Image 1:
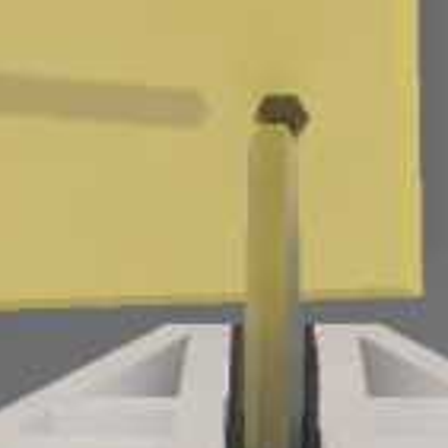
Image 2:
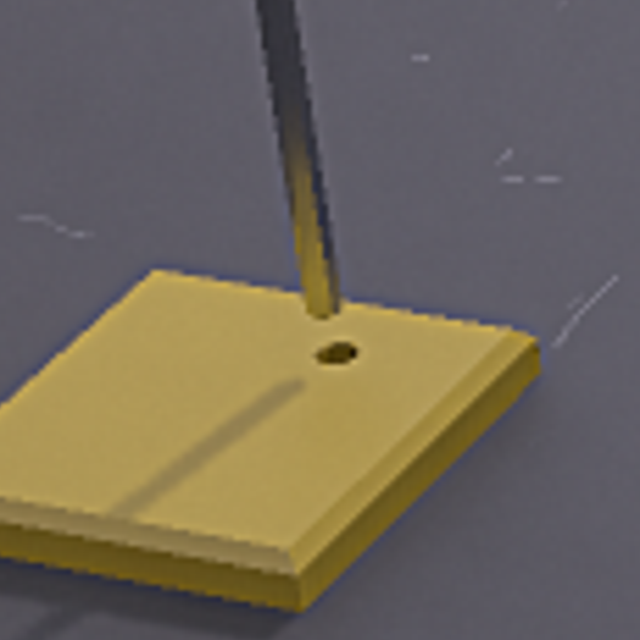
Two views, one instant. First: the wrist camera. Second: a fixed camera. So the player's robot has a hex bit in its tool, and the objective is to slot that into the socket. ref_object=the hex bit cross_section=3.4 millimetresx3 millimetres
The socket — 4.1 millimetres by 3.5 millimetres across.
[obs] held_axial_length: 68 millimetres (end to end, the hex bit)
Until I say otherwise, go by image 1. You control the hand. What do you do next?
Turn the hex bit 2.0° anticlockwise, as seen from its back end. Then guide it straight in.
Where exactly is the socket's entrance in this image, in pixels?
(279, 119)
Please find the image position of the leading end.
(273, 141)
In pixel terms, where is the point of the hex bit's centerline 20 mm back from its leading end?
(273, 263)
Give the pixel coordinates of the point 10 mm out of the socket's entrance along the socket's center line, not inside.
(280, 174)
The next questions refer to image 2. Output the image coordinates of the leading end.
(325, 312)
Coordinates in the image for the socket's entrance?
(337, 353)
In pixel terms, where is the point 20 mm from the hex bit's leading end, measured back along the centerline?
(294, 122)
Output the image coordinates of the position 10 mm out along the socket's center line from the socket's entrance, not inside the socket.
(321, 260)
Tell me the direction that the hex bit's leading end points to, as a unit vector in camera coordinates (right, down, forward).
[0.05, 0.89, 0.44]
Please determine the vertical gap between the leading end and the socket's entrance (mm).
4.7
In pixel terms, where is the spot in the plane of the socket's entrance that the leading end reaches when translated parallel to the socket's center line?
(332, 355)
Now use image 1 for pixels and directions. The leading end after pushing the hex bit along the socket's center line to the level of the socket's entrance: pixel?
(273, 116)
